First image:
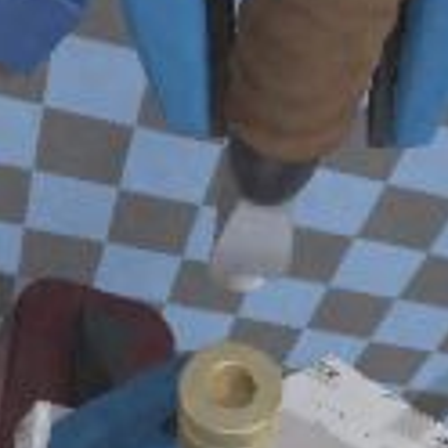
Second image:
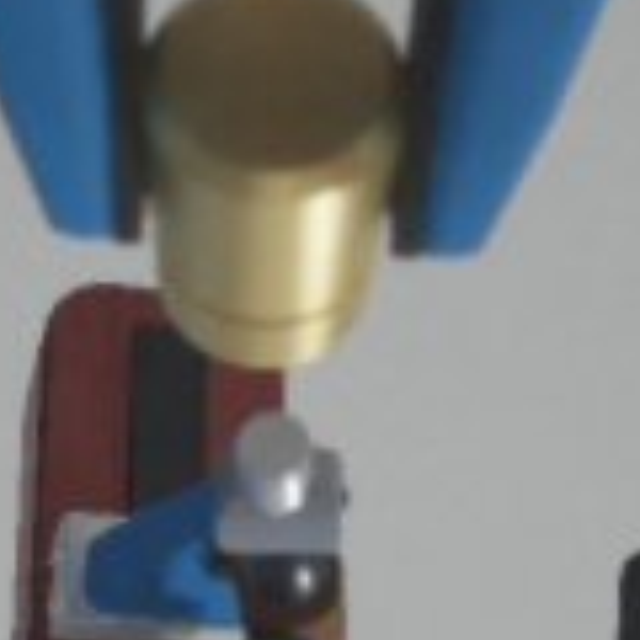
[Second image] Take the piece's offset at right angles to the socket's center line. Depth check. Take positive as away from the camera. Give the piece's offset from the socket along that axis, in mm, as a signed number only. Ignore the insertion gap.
+1

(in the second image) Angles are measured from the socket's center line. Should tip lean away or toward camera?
toward

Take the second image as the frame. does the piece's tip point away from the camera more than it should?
yes

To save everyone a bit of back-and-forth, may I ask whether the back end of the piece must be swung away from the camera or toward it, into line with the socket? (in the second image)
Away

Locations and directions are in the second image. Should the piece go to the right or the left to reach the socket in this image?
The left

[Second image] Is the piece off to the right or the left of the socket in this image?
The right

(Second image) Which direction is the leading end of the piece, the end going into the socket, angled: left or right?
left

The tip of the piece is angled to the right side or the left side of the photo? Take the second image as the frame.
It is angled to the left side.
